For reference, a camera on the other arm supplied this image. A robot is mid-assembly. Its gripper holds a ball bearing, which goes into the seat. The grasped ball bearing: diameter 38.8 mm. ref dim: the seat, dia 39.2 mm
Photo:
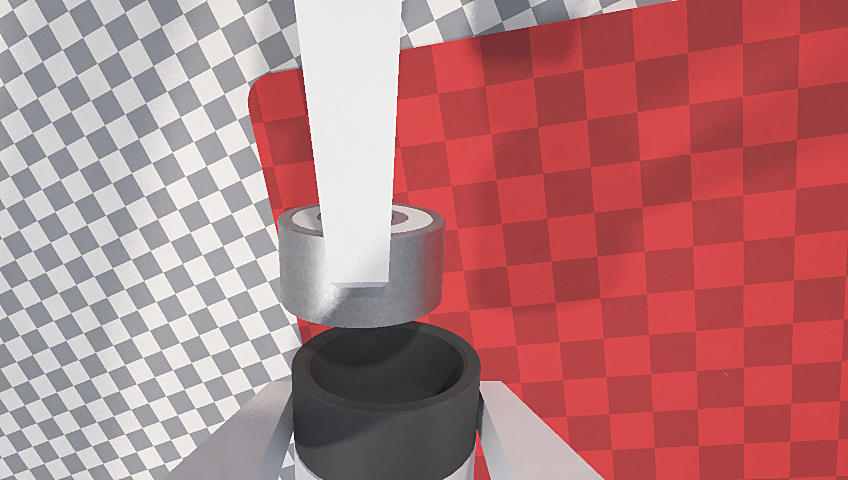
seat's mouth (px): (387, 357)
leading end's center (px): (363, 293)
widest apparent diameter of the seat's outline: 155 px
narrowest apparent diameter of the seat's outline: 77 px
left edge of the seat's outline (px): (309, 358)
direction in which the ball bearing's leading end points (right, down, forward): [-0.03, 0.97, 0.25]
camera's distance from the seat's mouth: 13.1 cm
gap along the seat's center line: 17.6 mm
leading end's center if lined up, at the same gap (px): (388, 292)
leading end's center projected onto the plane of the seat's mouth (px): (362, 358)
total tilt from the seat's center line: 0°
